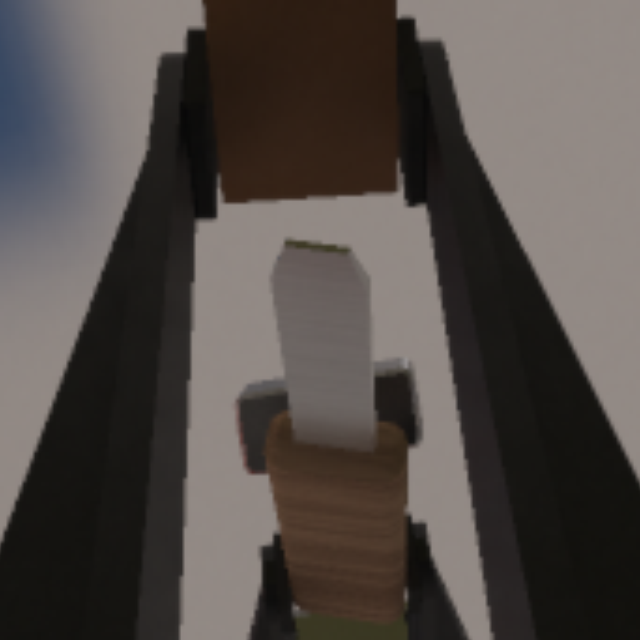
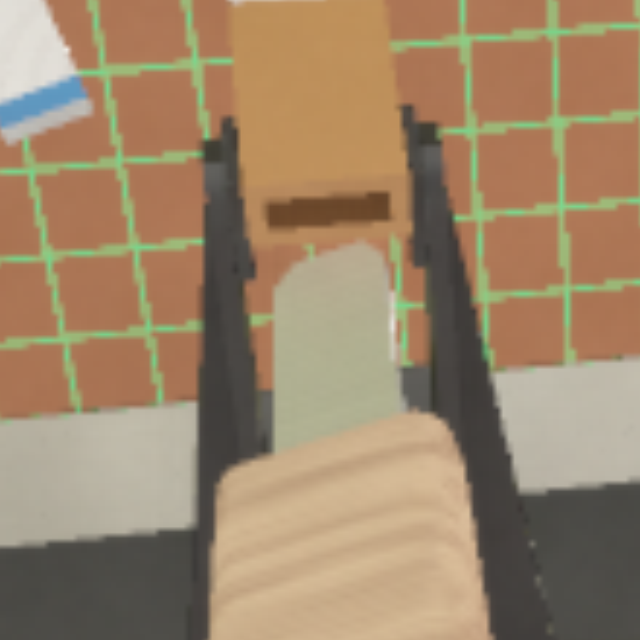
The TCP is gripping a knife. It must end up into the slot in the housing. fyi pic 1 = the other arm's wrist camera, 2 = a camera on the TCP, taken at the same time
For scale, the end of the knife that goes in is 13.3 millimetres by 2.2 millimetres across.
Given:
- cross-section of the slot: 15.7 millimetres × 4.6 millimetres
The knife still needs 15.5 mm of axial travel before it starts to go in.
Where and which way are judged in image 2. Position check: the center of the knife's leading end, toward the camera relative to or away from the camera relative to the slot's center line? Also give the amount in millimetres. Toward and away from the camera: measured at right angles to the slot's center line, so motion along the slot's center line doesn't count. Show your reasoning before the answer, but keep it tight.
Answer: Image 2: tip at (330, 255), slot at (328, 211)
Image 1: tip at (317, 246), slot at (310, 175)
Let g be the gap along the axis, d the offset away from image 2's camera, and s the offset to the right in image 2
s ≈ -0.3 mm
In image 2 it looks 5.1 mm out along the axis: 0.64 g + 0.77 d = 5.1
In image 1 it looks 9.3 mm out along the axis: 0.82 g + 0.57 d = 9.3
Solving: g = 16.0 mm, d = -6.6 mm
So: 6.6 mm toward
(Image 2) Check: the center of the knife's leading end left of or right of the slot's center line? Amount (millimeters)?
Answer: 0.3 mm left
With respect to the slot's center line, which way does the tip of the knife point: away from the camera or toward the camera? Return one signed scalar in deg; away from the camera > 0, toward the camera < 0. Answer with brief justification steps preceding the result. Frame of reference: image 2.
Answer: If it were straight, the knife would be seen about 41° from end-on
It's seen about 20° from end-on
Its back end leans 41 - 20 = 21° toward the camera, so its tip points away from the camera
So: +21
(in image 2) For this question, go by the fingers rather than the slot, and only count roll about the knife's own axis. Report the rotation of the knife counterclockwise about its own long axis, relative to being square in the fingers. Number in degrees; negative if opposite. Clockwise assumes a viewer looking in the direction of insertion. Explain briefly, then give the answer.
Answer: Across its tip, its midline runs from (296, 266) to (364, 244)
Square in the fingers, that would run from (294, 256) to (366, 255)
So it's rolled about 17° counterclockwise
So: +17
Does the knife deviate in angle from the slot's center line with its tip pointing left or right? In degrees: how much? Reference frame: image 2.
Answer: 1° right
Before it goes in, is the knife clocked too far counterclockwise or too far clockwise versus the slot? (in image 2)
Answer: counterclockwise
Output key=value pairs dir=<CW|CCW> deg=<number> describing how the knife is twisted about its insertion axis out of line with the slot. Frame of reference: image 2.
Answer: dir=CCW deg=14
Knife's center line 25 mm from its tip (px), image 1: (325, 338)
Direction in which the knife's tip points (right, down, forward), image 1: [0.03, -0.61, -0.79]
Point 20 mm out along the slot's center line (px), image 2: (340, 321)
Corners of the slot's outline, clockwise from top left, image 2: (263, 201), (389, 191), (392, 220), (267, 230)
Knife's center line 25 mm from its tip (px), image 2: (334, 336)
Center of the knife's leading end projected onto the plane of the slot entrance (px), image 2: (321, 170)
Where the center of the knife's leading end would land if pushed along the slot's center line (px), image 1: (311, 146)
